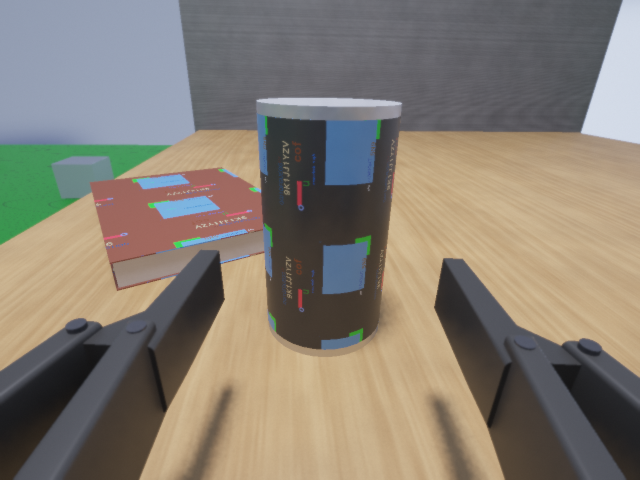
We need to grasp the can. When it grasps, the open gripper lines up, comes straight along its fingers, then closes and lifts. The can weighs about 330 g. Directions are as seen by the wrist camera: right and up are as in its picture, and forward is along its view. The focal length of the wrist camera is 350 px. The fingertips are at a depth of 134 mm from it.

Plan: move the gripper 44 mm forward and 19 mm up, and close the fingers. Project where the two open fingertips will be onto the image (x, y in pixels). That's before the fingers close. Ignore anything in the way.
(246, 229) and (409, 235)

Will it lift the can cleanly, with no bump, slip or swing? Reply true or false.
true
